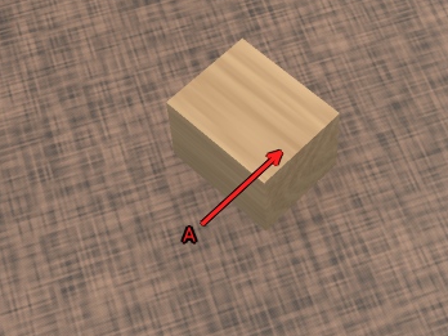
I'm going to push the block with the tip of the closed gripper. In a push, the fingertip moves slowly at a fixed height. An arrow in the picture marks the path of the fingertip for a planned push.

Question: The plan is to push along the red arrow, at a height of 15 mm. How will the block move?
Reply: It slides, and turns counterclockwise by about 40° (seen from above).
